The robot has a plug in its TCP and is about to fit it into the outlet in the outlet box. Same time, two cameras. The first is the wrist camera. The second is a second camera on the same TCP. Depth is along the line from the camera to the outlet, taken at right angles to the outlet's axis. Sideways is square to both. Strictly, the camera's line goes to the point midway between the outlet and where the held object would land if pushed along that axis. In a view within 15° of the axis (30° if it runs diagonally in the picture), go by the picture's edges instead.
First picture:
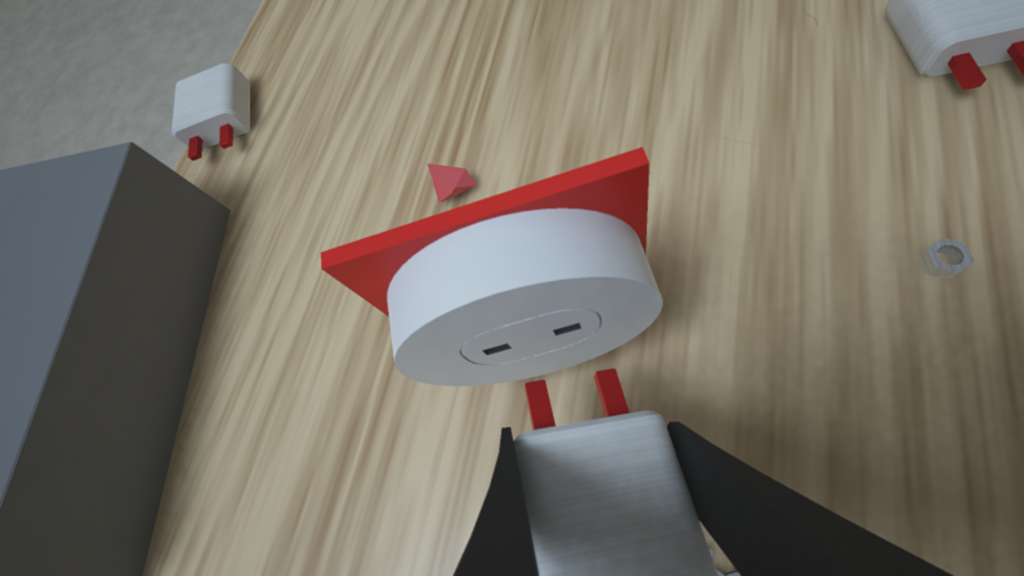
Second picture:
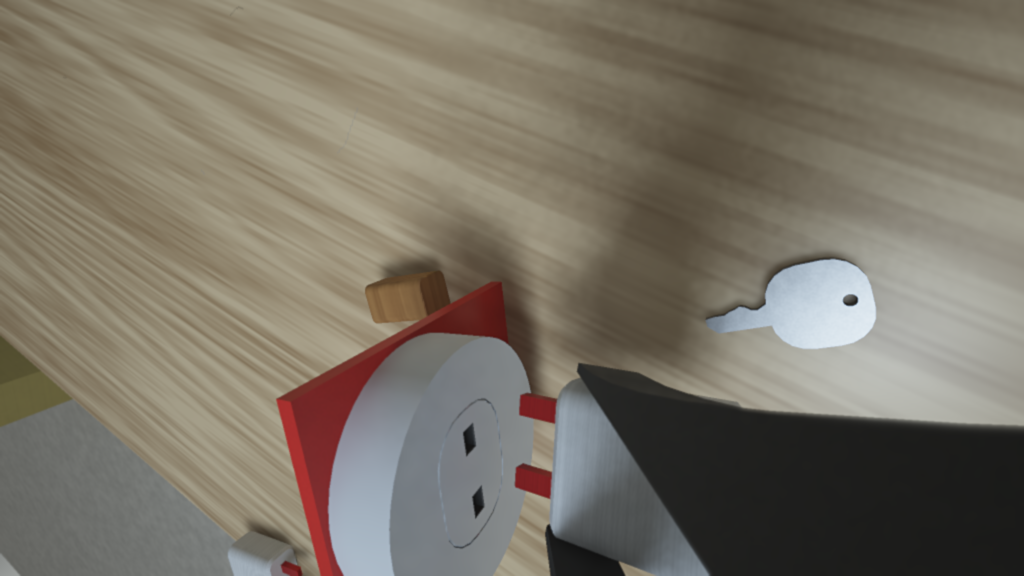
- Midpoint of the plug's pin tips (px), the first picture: [569, 377]
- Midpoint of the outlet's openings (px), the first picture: [531, 339]
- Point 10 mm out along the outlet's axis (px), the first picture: [539, 371]
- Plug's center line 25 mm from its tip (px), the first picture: [591, 460]
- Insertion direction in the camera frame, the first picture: [-0.21, -0.88, 0.43]
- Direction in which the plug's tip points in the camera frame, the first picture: [-0.18, -0.84, 0.52]
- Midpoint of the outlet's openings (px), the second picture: [474, 471]
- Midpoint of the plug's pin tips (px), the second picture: [519, 439]
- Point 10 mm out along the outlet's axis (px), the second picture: [503, 478]
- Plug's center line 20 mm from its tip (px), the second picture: [579, 455]
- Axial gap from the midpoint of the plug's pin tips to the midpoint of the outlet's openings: 12 mm
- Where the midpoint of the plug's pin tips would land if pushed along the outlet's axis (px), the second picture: [487, 432]
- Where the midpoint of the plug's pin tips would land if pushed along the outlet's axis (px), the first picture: [560, 341]
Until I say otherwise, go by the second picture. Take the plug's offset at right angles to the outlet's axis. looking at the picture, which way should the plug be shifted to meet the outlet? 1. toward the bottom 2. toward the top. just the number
1
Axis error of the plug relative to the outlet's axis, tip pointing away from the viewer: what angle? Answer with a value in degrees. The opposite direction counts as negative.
5
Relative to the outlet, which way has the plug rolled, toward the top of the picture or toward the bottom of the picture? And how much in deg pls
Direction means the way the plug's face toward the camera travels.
Up, 17°
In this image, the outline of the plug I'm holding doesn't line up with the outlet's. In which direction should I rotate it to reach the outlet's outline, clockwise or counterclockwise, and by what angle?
Counterclockwise, 17°.
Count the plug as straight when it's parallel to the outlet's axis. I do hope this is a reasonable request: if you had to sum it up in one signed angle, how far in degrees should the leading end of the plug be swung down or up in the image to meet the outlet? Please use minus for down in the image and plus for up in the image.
-4°
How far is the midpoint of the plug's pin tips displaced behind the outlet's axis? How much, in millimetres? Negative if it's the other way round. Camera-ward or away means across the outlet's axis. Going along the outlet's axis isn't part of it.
3
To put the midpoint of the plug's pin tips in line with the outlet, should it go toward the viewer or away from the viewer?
Toward
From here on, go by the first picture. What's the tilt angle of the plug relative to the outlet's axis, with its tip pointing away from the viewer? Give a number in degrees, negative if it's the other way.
6
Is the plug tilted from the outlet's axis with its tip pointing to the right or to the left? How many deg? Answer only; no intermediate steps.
Right, 1°
